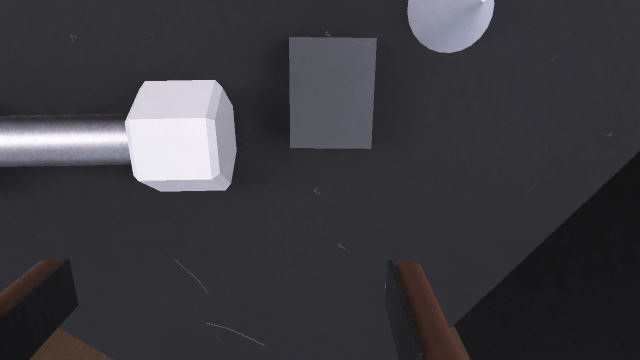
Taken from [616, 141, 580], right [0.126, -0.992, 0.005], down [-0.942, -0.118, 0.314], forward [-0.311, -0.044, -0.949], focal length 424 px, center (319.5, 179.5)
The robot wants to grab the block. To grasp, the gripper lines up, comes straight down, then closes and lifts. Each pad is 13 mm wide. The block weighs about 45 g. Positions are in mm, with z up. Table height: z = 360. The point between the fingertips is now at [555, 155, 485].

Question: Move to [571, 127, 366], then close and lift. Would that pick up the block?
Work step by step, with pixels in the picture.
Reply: Open fingertips: [256, 133] and [411, 134]
Their height above the table: 6 mm
Way in: clear.
The fingers overlap it by 21 mm from their tips.
Width at the pads: 37 mm
Once gripped, the pads press on it head-on.
Weight: about 45 g
Center of mass: [330, 91], 22 mm horizontally from the middle of where it's gripped
The pads can hold that.
Answer: Yes.
